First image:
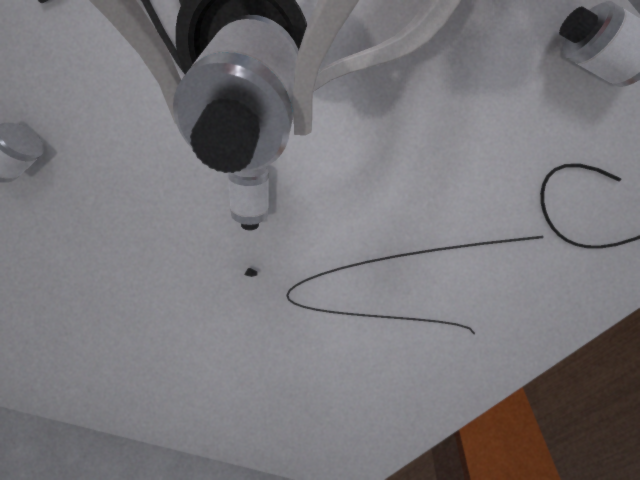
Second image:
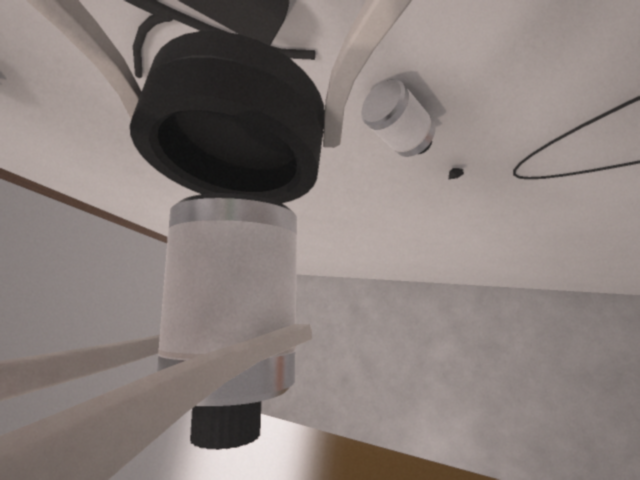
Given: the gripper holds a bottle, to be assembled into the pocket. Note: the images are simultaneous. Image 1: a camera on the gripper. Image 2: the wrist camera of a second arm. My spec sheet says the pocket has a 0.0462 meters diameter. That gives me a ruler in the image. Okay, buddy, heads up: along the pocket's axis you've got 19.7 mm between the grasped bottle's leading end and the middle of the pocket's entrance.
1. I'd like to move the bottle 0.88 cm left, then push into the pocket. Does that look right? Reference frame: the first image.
Not yet. Swing the bottle's tail end 4° right and 12° up in the image, pivoting on its leading end. Then make that move, and push it straight in.
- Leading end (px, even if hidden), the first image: [258, 64]
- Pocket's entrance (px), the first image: [244, 52]
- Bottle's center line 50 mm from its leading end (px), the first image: [232, 123]
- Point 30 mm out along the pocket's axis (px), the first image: [231, 62]
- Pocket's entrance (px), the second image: [228, 163]
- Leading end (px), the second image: [236, 210]
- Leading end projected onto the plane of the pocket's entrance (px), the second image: [248, 156]
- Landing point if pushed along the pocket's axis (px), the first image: [263, 57]
